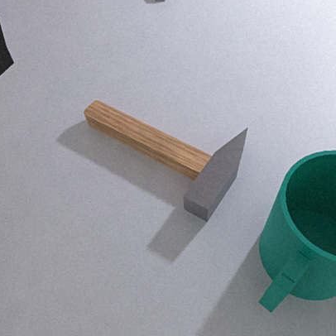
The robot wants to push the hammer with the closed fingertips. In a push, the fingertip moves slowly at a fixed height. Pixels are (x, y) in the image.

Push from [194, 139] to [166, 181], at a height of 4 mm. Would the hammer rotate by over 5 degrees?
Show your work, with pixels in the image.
In the image, it goes mostly down.
The center of mass is at [210, 173]. Projected to the push's height, it's at [210, 178].
The push's line passes left of the center of mass.
Pushing down, left of the center of mass, turns it counterclockwise.
Answer: Yes.
